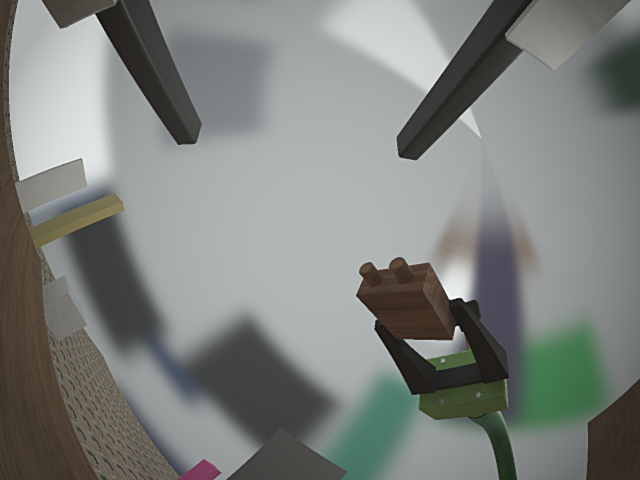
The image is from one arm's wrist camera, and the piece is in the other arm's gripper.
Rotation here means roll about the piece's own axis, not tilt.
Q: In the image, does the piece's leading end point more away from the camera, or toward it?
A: Toward

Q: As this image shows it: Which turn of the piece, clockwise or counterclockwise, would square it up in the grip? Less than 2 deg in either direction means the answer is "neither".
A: Counterclockwise

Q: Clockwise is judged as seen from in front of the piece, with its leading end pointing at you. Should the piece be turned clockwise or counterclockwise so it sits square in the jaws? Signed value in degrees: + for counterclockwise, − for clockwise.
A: 14
